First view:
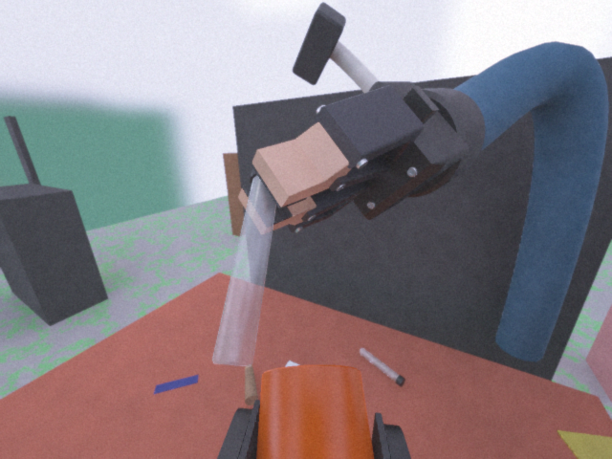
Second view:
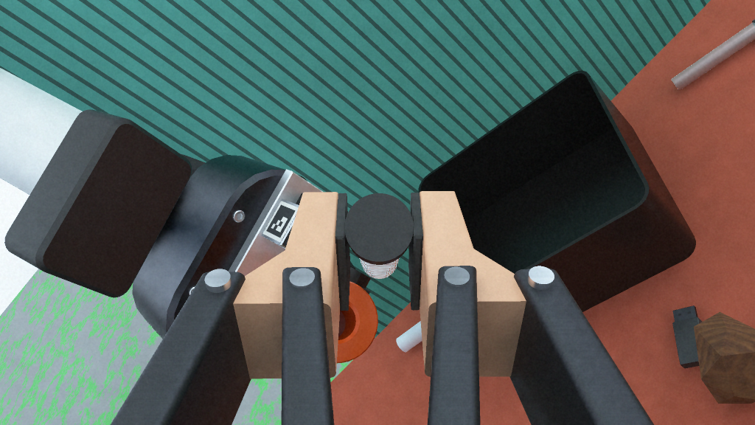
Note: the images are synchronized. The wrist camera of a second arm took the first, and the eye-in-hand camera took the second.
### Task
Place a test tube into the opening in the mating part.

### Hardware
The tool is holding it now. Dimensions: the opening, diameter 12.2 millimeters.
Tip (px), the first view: [232, 365]
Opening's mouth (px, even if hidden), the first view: [311, 373]
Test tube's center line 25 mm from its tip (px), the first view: [247, 281]
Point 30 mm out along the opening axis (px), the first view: [306, 273]
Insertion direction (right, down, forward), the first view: [0.02, 0.78, -0.62]
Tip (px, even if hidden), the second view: [379, 260]
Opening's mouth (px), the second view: [337, 320]
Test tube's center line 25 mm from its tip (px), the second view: [379, 252]
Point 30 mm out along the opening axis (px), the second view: [346, 317]
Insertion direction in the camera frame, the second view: [-0.15, 0.19, 0.97]
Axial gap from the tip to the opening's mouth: 3.1 mm
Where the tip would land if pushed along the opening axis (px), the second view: [377, 261]
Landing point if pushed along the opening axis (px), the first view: [230, 377]
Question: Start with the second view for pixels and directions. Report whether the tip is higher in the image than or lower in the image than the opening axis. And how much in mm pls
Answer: 18.9 mm higher
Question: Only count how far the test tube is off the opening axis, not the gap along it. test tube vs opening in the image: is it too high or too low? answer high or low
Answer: high
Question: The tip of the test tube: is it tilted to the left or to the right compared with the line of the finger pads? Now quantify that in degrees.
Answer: 0.0°
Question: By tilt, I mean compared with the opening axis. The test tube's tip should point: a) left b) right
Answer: a
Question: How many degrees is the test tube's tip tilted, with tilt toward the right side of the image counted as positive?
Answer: 8.7°
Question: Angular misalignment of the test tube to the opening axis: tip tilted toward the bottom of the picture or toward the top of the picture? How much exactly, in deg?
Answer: 1.7° up
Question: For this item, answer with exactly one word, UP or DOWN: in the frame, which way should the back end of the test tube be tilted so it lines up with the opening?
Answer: UP
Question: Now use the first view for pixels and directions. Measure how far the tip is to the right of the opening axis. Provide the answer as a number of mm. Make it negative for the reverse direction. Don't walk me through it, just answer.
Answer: -22.0
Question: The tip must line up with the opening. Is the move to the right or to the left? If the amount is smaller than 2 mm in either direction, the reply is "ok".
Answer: Right
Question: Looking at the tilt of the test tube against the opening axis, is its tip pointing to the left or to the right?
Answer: Left
